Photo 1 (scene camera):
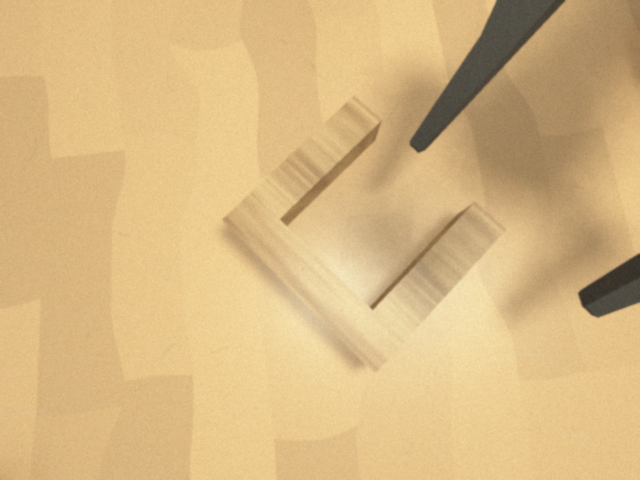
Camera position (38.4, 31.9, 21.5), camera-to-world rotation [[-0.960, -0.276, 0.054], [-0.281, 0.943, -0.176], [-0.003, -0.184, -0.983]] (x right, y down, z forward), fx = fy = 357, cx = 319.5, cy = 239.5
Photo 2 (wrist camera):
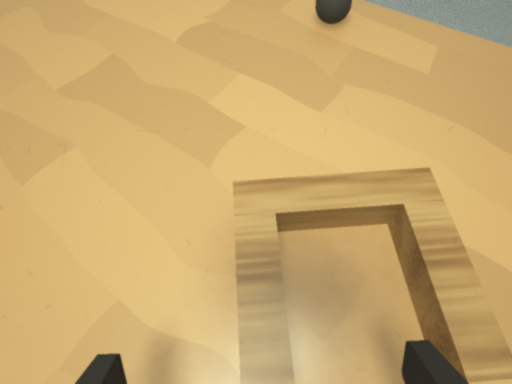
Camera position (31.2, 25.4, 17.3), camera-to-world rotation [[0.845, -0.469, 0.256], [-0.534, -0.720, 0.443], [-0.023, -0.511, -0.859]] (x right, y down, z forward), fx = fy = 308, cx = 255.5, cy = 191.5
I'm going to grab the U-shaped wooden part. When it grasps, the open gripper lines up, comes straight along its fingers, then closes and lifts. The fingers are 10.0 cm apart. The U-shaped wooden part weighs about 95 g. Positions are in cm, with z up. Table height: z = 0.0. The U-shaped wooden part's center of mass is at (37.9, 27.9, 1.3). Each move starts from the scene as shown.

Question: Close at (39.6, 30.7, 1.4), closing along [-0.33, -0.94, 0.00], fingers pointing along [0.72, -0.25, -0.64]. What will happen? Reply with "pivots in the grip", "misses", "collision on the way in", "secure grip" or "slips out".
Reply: secure grip

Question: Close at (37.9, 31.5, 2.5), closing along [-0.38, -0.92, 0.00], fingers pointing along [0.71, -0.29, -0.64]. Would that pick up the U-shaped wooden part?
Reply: Yes

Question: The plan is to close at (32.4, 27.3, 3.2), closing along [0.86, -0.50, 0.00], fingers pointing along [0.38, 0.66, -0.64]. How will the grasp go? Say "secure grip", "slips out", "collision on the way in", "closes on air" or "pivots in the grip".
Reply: closes on air

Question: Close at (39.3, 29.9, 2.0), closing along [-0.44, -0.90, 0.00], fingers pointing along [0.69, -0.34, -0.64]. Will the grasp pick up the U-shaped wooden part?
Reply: Yes

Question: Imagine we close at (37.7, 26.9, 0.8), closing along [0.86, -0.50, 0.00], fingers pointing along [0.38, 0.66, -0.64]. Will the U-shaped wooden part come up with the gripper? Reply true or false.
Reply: false

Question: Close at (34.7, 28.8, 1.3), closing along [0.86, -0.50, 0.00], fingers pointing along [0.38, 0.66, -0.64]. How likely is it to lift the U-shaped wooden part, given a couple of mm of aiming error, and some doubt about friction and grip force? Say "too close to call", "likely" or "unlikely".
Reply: likely

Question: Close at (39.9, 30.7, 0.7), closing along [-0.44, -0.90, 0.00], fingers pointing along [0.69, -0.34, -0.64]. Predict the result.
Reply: It's held firmly, and lifts cleanly.

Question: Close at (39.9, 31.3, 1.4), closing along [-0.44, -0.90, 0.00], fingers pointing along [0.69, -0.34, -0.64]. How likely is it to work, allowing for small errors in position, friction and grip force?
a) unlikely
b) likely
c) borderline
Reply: b
